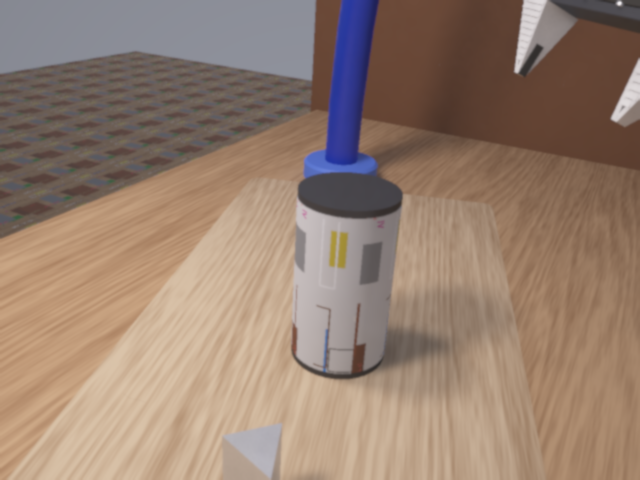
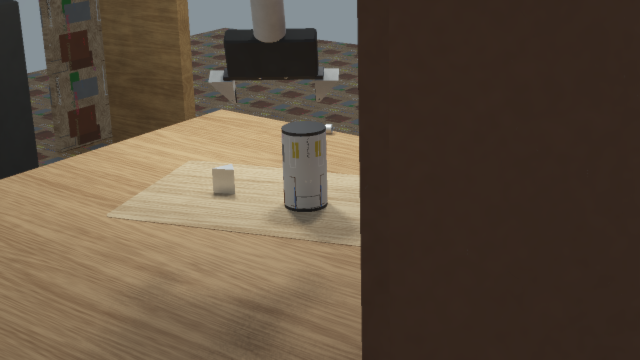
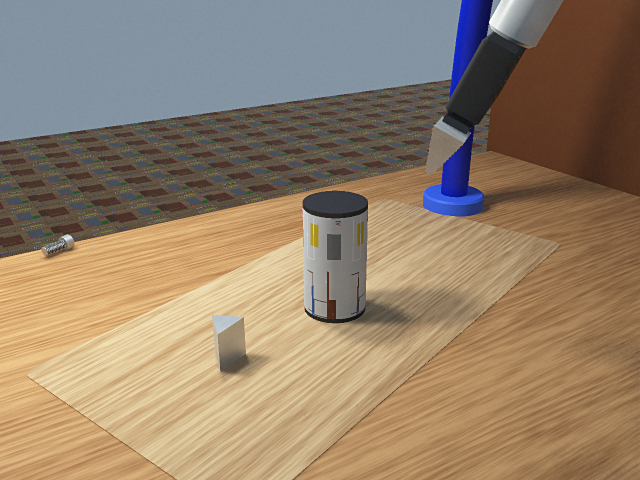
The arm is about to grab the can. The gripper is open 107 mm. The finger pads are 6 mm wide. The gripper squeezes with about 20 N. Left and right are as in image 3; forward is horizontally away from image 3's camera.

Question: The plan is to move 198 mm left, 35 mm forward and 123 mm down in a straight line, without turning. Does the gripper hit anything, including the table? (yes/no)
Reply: yes
